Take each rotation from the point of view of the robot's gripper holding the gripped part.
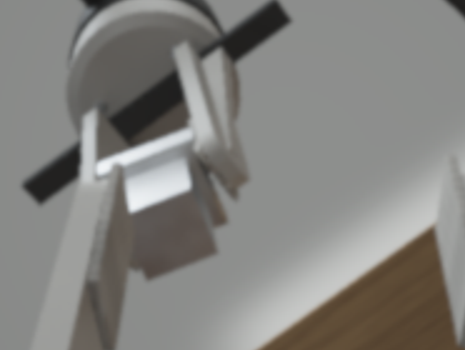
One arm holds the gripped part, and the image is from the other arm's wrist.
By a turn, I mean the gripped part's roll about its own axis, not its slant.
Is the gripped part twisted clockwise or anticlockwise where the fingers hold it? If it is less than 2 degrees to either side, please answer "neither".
anticlockwise
